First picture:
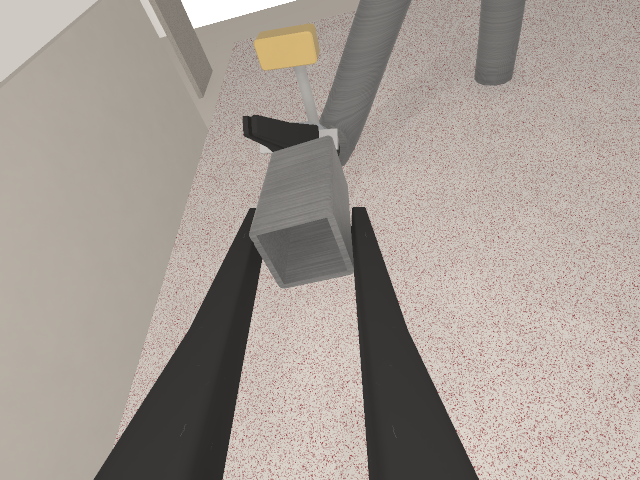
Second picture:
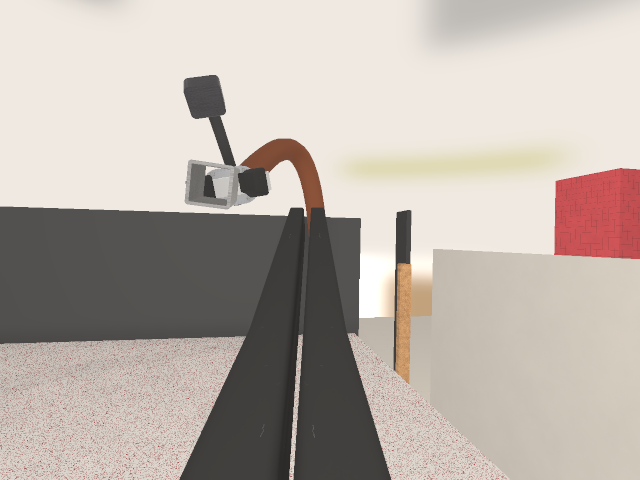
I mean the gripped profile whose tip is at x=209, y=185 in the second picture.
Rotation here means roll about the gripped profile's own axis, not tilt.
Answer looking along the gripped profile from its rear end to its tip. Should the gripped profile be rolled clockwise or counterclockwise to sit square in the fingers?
Clockwise
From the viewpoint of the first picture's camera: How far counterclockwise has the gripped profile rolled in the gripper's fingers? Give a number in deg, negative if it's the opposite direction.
17
